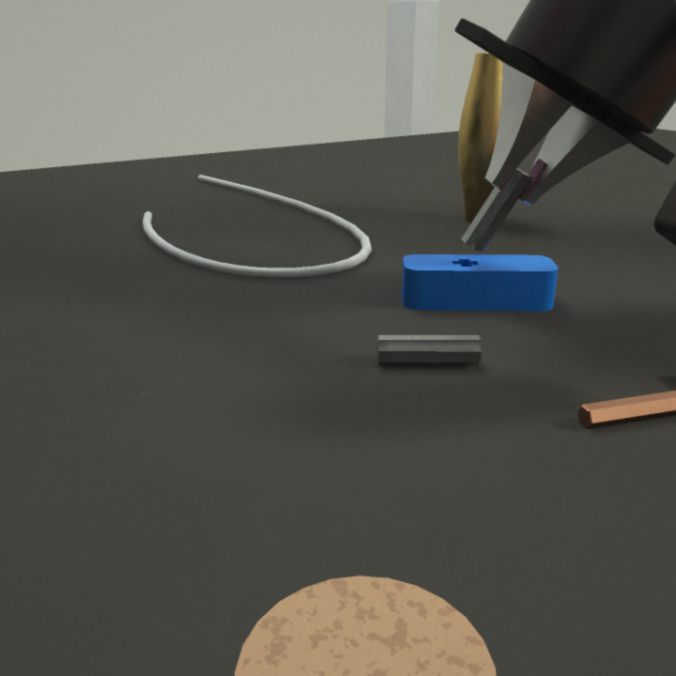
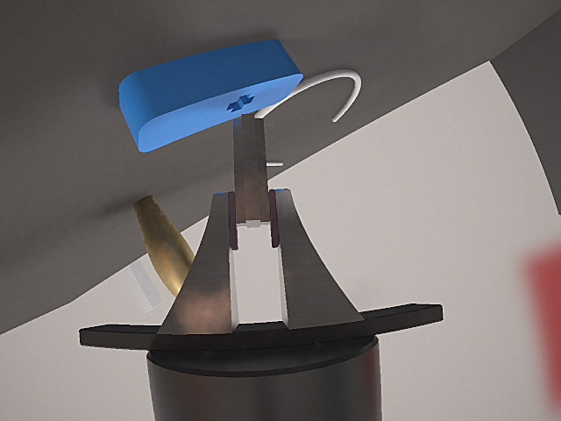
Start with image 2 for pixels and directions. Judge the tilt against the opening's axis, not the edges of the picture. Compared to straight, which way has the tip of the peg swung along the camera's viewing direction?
Away from the camera
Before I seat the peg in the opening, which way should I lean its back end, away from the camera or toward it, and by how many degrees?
Away from the camera, by 18 degrees.
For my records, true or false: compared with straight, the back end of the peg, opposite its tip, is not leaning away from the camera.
True
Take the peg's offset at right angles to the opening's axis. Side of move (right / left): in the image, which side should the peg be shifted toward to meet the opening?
Right
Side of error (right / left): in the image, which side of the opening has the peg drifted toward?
Left
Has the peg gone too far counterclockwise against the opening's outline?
Yes
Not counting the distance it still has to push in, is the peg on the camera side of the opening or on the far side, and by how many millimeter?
On the camera side, 3.1 mm.
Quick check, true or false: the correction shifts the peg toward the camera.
False
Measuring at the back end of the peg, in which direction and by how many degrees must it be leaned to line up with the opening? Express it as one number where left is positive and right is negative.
-23°
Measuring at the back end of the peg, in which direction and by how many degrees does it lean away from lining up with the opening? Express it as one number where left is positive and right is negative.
+23°
